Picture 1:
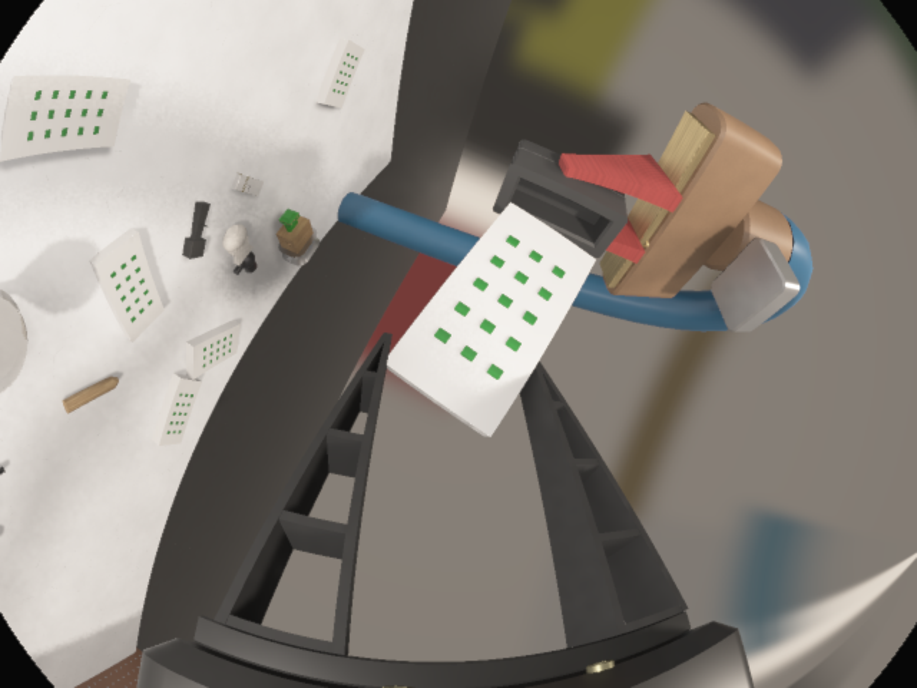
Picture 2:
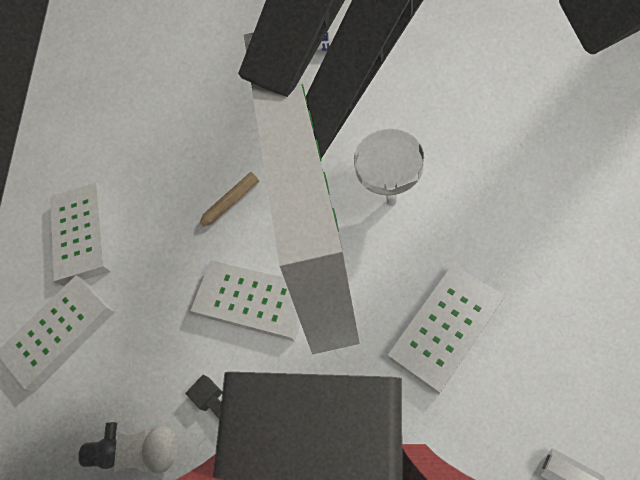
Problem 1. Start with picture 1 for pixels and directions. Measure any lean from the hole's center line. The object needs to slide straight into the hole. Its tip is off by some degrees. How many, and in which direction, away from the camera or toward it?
10 degrees, toward the camera.
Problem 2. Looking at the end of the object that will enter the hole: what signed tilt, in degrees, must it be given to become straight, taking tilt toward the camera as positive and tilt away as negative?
-10°
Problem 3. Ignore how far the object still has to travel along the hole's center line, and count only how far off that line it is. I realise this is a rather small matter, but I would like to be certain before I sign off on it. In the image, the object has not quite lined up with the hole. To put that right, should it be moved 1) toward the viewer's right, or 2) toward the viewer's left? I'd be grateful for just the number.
1
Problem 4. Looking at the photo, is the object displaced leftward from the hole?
Yes
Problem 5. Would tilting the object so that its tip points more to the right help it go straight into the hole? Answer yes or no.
no
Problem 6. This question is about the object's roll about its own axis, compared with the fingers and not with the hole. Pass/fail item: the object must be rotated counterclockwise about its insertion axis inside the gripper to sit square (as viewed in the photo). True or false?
False
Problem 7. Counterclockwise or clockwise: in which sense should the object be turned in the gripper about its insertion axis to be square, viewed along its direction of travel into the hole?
Clockwise
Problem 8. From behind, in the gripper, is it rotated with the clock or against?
against
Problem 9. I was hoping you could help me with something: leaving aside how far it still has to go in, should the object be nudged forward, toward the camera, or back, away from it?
forward
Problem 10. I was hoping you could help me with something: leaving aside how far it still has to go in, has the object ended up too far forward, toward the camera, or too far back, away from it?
back
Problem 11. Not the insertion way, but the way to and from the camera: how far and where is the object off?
1.5 mm too far from the camera
